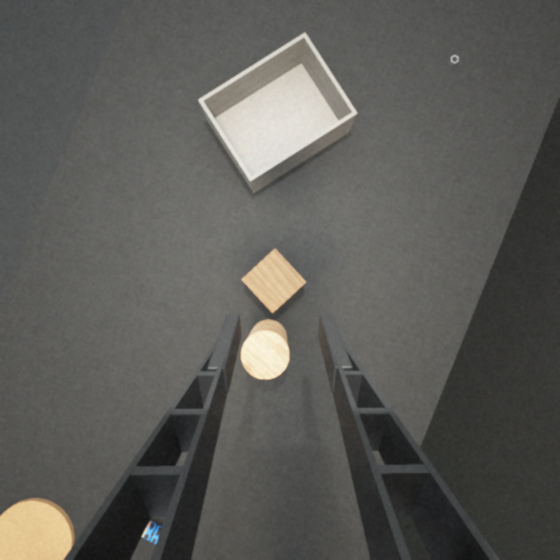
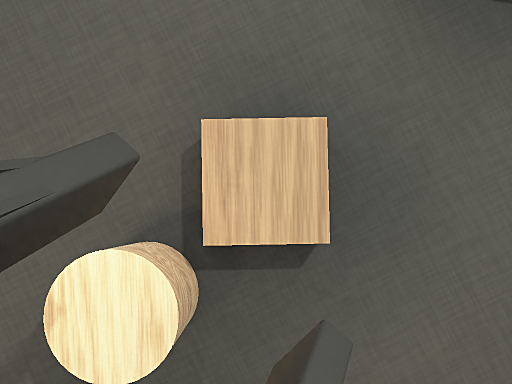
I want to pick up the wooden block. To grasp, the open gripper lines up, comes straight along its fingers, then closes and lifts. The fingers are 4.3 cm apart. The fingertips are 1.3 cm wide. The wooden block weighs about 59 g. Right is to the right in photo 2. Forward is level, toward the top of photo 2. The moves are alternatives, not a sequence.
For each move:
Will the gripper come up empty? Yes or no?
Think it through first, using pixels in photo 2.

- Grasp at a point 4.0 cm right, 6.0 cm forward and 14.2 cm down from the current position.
Open fingertips: (292, 62) and (368, 129)
Their height above the table: 2.7 cm
Way in: clear.
The fingers overlap it by 1.5 cm from their tips.
They meet a corner or a slope.
That's too steep for friction to hold.
Answer: Yes

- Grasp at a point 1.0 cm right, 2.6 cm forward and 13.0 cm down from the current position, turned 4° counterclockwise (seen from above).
Open fingertips: (217, 141) and (302, 206)
Their height above the table: 3.9 cm
Way in: a finger hits the wooden block at (205, 154).
Answer: Yes
